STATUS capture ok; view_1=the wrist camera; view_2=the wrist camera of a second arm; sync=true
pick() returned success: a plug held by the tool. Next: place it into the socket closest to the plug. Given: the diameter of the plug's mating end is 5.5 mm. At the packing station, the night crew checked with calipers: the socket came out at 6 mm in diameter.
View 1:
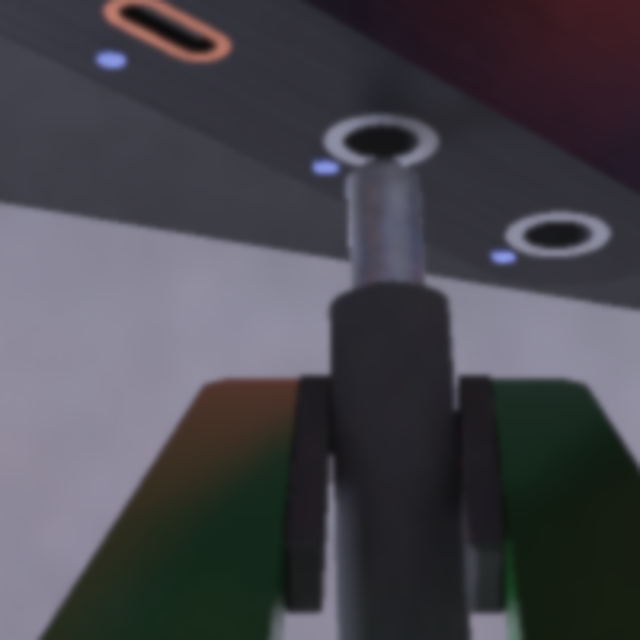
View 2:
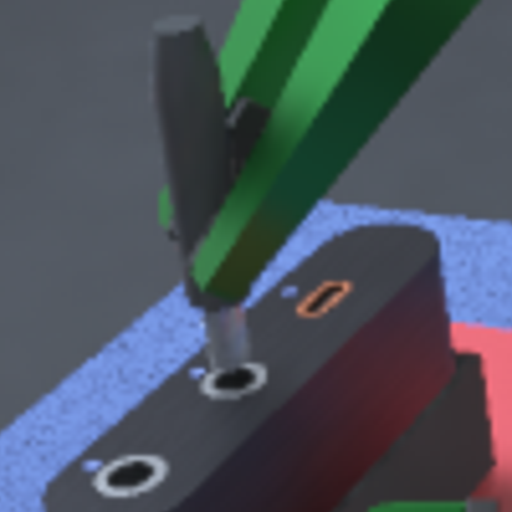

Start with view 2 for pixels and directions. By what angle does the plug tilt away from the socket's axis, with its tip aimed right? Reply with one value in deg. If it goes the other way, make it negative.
-1
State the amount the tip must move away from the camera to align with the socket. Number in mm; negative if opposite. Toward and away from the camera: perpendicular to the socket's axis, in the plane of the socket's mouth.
+0.1
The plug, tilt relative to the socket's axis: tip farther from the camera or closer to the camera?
farther
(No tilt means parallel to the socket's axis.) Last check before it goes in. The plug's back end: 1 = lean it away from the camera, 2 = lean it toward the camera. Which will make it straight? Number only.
1
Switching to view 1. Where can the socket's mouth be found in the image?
[381, 141]
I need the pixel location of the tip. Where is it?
[382, 169]
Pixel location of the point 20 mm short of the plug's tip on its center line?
[394, 427]
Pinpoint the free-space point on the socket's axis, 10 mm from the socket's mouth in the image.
[380, 263]
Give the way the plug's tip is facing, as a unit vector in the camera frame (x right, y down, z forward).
[-0.05, -0.81, 0.59]
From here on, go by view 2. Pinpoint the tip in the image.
[231, 365]
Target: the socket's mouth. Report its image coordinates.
[234, 380]
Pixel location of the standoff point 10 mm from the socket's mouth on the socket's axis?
[223, 314]
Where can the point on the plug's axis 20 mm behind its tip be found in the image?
[210, 233]
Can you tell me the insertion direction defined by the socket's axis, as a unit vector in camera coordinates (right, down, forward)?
[0.10, 0.94, 0.32]
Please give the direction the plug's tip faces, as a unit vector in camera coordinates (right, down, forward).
[0.08, 0.93, 0.35]
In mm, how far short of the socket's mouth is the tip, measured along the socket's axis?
2.4 mm
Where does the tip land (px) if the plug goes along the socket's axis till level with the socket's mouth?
[234, 380]
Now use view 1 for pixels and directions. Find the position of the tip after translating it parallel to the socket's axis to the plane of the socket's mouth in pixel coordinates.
[383, 141]
